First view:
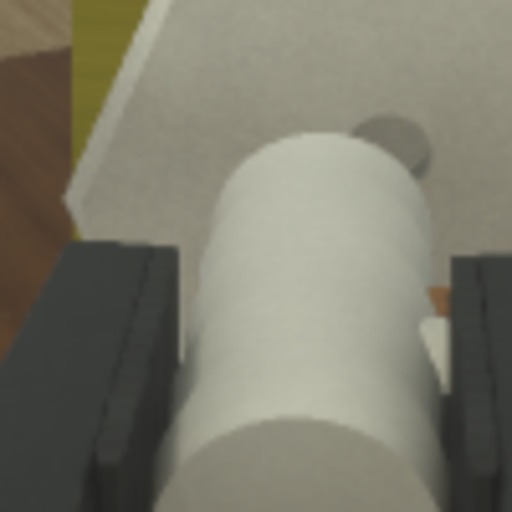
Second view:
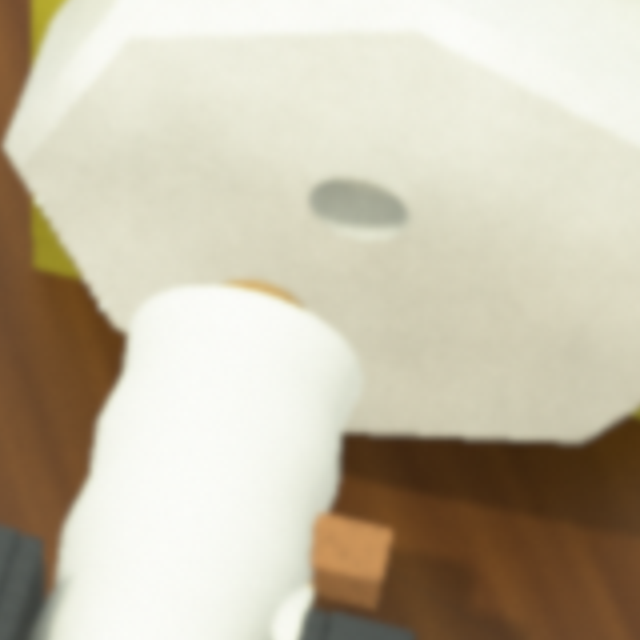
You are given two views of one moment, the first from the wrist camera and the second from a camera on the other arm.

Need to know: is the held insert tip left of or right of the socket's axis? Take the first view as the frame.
Left
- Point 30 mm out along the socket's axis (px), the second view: [279, 507]
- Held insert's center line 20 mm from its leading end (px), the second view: [201, 510]
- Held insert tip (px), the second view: [260, 308]
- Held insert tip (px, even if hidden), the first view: [323, 212]
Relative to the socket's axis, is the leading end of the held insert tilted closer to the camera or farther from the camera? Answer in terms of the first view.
Farther
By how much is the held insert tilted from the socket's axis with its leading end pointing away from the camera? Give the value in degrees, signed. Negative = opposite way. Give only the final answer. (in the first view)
+1.5
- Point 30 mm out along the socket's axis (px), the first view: [388, 306]
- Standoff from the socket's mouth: 12 mm
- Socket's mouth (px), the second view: [358, 209]
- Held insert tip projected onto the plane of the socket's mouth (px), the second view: [291, 197]
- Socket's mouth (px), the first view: [387, 156]
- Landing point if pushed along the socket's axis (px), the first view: [328, 160]
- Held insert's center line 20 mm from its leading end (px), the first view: [315, 316]
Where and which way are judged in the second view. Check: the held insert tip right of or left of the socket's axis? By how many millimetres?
6 mm left
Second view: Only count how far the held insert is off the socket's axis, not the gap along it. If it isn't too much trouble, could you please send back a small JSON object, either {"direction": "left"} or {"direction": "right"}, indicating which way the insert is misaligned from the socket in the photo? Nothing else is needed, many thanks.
{"direction": "left"}
